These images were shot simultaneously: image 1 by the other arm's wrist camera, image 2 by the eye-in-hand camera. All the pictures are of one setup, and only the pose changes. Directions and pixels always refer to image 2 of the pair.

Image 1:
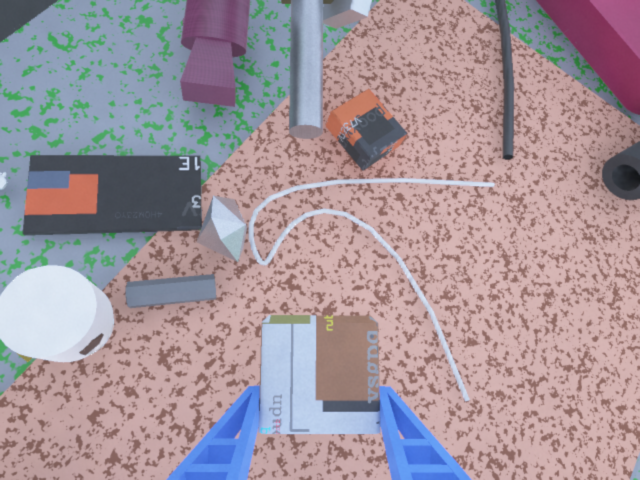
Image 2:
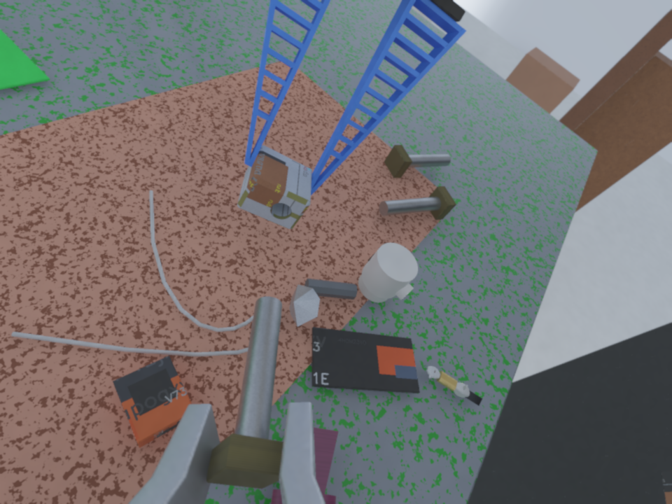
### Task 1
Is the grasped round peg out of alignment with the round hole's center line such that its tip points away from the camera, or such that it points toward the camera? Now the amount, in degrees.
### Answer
0°
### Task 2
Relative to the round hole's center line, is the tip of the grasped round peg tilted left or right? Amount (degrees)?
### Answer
0°
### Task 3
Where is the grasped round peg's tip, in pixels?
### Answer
(268, 304)
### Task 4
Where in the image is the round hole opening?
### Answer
(281, 211)
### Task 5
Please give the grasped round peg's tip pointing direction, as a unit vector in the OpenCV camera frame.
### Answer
[-0.01, -0.73, 0.68]
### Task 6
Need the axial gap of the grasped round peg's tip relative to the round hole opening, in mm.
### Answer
65

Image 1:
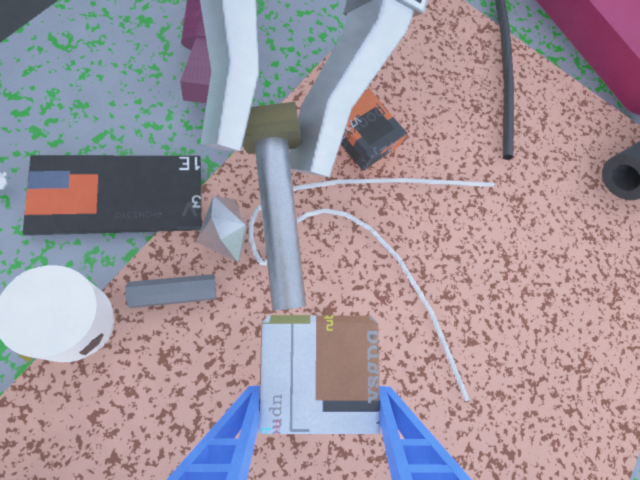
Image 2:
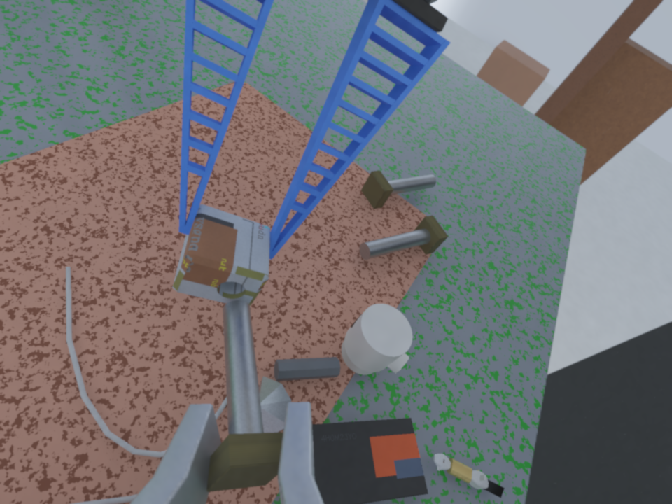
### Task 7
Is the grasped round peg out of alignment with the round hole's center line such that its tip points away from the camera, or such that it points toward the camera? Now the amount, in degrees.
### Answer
3° away
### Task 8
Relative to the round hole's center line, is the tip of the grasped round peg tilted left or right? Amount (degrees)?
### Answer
8° left
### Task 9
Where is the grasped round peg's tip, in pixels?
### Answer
(236, 308)
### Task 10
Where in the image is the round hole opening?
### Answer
(231, 290)
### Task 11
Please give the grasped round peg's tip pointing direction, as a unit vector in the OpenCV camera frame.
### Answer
[-0.24, -0.69, 0.68]
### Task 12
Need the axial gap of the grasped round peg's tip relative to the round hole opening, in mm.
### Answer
3

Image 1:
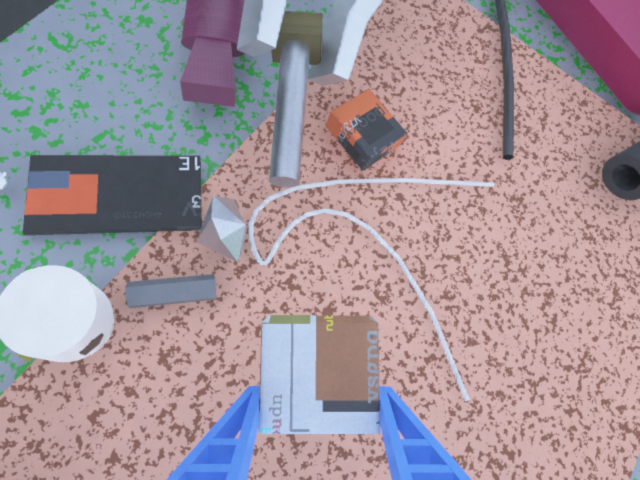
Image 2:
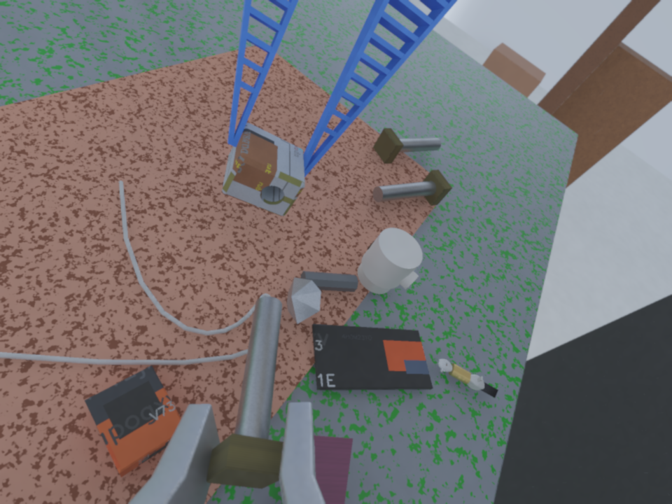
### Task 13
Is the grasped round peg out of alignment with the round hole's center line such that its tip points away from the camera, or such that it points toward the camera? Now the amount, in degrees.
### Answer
1° toward
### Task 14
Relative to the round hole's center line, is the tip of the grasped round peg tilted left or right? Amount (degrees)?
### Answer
4° right
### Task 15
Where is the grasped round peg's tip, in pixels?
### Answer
(268, 304)
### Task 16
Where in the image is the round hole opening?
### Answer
(272, 195)
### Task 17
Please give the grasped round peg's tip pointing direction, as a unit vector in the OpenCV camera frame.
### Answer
[-0.01, -0.73, 0.68]
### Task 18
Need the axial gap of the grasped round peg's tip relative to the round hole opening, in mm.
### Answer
53
